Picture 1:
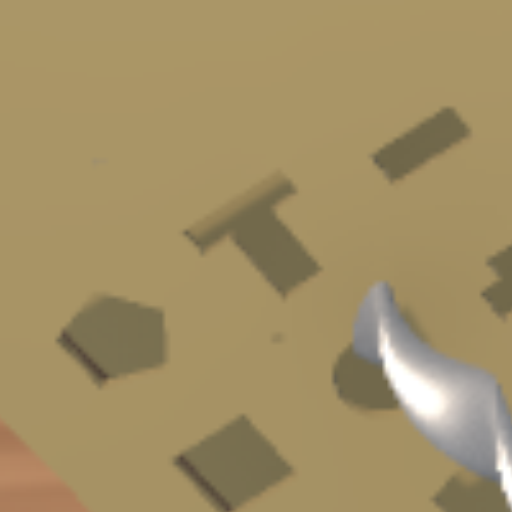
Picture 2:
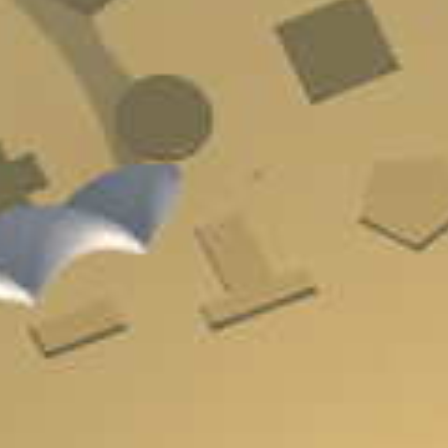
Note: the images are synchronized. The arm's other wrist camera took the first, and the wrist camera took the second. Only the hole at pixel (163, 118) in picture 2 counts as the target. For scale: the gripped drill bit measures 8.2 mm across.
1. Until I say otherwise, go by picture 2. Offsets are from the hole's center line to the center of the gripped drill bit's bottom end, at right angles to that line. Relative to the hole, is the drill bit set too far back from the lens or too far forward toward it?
Too far back from the lens, 7 mm.
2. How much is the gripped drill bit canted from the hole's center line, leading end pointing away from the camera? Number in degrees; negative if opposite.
14
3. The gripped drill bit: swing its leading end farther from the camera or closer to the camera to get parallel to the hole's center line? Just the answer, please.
closer
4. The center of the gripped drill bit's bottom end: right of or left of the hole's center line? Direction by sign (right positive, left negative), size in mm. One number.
-1
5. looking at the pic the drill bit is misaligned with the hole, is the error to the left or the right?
to the left
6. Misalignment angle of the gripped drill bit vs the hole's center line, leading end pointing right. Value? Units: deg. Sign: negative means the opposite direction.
27
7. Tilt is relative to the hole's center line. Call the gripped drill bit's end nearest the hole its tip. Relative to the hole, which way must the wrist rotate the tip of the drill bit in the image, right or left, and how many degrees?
Left, 27 degrees
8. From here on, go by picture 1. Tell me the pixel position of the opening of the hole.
[381, 376]
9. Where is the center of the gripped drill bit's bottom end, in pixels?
[372, 319]
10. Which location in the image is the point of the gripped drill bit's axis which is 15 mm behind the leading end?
[453, 400]
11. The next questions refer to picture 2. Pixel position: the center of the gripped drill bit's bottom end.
[157, 200]
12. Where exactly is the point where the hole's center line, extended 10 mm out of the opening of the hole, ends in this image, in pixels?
[166, 162]
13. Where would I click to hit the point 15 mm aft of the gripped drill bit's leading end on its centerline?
[82, 231]
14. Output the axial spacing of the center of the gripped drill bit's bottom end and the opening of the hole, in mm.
3
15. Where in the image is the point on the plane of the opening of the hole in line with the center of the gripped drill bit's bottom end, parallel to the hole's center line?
[156, 189]
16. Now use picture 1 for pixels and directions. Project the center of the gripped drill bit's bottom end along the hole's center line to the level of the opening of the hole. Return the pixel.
[372, 307]
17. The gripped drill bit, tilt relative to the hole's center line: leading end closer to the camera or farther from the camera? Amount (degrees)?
6° closer
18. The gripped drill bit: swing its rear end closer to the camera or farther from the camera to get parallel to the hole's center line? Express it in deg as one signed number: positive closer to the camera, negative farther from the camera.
6
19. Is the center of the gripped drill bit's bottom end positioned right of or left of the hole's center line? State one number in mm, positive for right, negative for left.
-1
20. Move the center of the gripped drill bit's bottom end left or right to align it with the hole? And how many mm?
1 mm right
